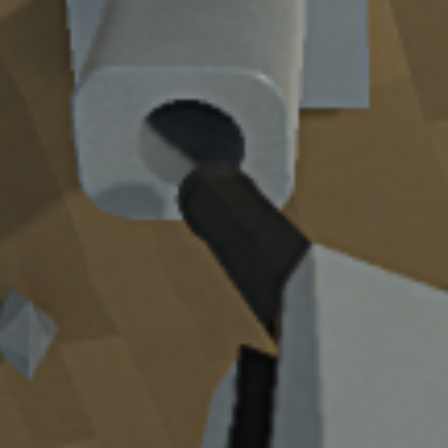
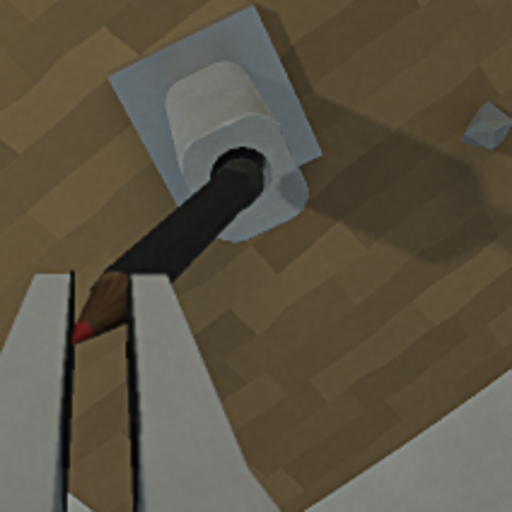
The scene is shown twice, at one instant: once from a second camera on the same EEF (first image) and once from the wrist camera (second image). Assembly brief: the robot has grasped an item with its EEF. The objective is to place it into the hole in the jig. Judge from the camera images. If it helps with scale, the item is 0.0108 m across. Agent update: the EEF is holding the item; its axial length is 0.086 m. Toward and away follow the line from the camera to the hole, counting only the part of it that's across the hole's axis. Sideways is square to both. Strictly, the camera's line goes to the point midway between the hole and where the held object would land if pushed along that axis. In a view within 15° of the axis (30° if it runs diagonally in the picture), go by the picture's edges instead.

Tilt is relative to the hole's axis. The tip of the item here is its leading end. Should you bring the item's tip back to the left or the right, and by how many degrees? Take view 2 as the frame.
The left, 22.5°

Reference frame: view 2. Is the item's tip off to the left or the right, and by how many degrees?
The right, 22.5°

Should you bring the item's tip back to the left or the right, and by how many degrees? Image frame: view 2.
The left, 22.5°

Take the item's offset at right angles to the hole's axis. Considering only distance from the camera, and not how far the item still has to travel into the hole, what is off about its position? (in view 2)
It is too close to the camera

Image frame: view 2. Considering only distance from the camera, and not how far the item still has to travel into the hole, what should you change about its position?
Move it farther from the camera

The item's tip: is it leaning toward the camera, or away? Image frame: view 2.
away
